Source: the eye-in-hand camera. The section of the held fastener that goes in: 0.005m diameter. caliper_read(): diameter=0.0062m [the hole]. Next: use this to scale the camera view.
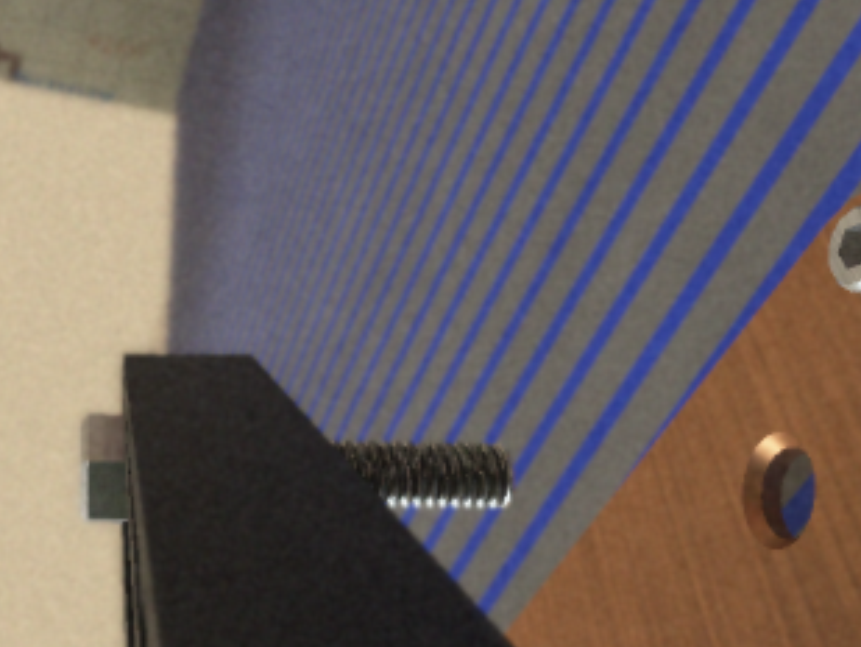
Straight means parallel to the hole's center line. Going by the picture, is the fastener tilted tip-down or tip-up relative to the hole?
tip-up

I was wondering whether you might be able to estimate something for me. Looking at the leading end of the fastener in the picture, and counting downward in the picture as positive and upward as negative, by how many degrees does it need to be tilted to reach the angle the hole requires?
+11°

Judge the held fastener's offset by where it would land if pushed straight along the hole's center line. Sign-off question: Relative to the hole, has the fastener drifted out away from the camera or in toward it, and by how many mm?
Out away from the camera, 11 mm

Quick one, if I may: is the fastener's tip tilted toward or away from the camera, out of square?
Toward

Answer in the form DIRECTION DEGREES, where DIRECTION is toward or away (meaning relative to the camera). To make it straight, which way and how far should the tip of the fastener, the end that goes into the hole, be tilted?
away 3

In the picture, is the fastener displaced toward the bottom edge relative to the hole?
Yes

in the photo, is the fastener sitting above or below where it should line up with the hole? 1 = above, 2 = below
2

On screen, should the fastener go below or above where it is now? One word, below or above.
above
